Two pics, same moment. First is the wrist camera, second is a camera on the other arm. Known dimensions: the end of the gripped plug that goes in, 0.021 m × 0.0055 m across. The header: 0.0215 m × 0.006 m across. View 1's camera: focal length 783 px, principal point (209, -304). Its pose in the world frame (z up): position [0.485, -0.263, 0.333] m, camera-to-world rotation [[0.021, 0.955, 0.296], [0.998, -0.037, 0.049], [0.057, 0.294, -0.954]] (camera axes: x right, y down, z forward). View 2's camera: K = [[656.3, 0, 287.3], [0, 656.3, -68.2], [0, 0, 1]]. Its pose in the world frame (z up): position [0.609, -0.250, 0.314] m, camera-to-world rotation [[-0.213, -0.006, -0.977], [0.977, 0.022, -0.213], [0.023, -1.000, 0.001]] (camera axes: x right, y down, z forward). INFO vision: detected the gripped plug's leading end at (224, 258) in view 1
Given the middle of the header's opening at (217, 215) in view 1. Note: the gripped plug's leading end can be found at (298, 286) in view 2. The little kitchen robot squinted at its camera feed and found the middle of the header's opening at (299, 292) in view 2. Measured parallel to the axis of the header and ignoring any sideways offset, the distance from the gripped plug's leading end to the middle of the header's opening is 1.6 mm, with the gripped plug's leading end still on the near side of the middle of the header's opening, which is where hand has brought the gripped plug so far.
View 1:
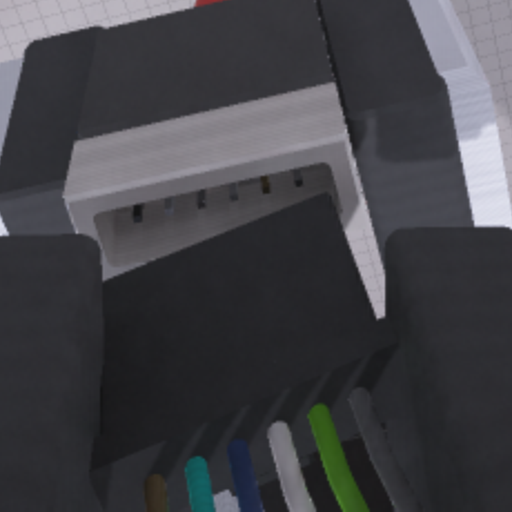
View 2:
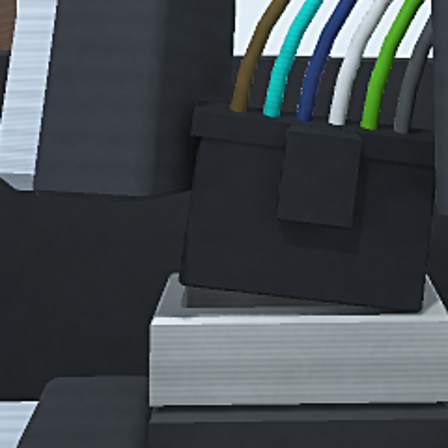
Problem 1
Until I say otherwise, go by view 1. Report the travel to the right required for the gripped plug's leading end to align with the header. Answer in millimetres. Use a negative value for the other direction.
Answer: -0.5

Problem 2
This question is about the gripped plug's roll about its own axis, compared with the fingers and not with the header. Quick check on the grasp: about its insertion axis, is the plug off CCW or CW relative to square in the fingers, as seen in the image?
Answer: CCW

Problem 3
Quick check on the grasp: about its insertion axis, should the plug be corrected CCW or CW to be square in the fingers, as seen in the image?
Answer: CW

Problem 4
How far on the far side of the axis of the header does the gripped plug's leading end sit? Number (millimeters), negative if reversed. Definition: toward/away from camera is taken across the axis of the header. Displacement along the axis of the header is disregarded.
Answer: 2.7

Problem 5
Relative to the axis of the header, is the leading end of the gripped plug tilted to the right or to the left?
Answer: left

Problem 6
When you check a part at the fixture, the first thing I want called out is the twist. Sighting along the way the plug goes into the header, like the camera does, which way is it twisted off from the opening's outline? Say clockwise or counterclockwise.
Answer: counterclockwise

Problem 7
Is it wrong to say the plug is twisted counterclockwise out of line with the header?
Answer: No

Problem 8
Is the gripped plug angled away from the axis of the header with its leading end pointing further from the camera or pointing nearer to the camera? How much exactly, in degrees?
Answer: further, 2 deg
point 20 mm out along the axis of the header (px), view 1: (222, 485)
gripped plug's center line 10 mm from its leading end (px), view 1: (245, 374)
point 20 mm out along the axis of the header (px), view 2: (298, 71)
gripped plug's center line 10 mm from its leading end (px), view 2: (313, 170)
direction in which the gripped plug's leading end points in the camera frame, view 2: [-0.14, 0.98, -0.11]
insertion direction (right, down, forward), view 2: [0.00, 0.99, -0.11]
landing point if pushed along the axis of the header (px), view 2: (298, 305)
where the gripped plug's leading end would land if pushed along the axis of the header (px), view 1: (223, 241)

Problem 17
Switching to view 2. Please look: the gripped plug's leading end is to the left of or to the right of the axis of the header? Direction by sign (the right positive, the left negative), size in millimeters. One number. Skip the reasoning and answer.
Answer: -0.1

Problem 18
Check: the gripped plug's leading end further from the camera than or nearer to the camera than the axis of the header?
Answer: nearer

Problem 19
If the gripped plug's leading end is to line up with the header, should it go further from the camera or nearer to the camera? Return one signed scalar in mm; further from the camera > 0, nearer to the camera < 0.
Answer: 2.8
